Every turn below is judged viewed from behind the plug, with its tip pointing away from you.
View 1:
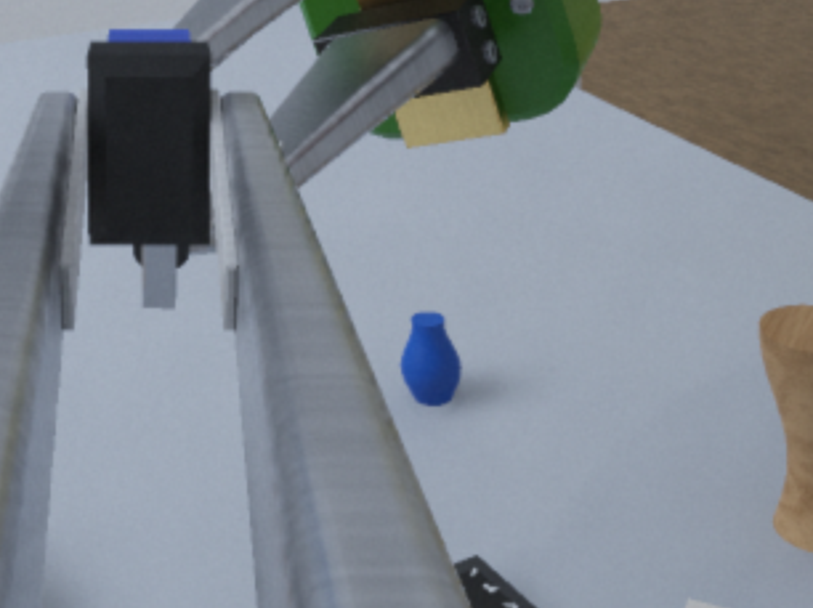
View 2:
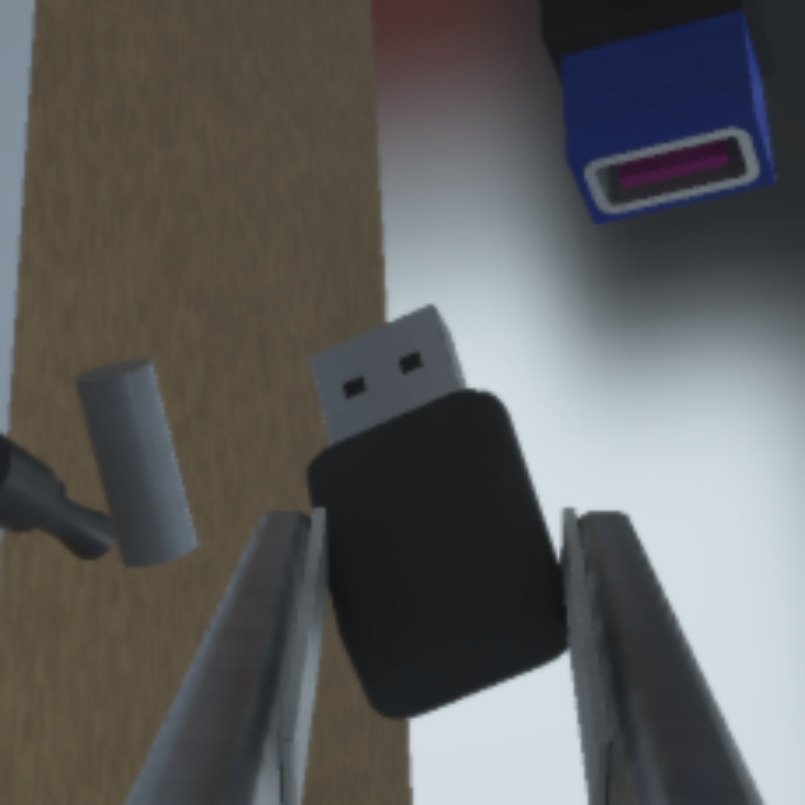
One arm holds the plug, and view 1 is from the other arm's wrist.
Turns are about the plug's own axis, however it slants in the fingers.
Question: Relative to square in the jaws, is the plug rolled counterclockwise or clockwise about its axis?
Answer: Counterclockwise
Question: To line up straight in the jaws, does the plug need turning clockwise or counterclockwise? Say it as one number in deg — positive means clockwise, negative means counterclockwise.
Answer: +21.6
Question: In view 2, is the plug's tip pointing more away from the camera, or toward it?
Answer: Away
